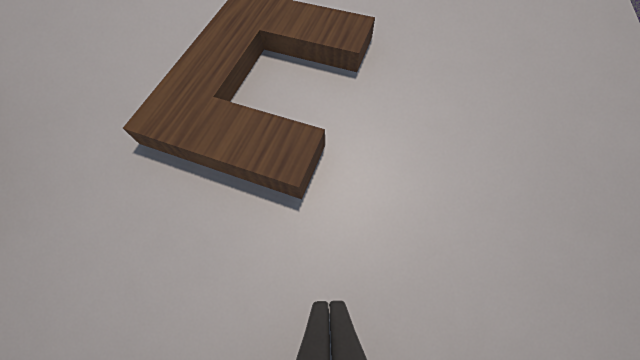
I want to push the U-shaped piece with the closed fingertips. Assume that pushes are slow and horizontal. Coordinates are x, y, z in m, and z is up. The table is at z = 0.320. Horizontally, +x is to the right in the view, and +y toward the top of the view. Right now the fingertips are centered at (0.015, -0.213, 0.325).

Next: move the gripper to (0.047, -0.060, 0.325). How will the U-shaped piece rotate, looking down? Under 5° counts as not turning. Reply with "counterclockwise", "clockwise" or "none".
none

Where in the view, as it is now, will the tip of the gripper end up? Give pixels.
(379, 20)
